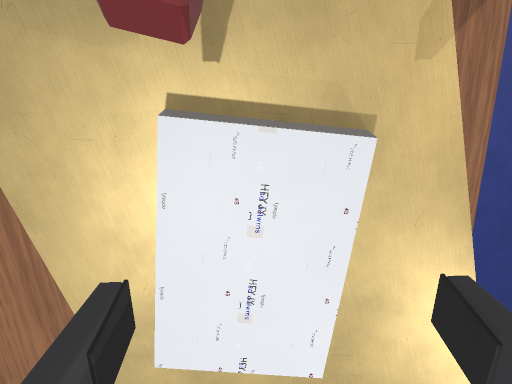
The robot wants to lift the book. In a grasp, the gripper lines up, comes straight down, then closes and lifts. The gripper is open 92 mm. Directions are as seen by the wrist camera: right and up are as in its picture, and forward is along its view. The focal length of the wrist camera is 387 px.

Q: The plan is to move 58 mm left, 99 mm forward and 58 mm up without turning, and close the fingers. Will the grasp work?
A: No

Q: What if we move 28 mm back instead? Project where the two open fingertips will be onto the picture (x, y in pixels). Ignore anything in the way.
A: (92, 339) and (491, 331)

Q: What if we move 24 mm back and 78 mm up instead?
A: (100, 7) and (480, 4)

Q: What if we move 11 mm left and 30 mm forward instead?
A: (128, 280) and (369, 276)

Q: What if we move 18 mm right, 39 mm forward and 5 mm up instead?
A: (207, 262) and (435, 258)

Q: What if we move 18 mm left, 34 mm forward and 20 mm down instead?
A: (114, 330) and (350, 325)

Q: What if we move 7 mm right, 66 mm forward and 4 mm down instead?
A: (191, 271) and (384, 268)

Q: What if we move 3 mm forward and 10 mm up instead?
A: (135, 268) and (430, 262)

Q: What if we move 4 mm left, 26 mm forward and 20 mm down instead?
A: (142, 338) and (391, 333)
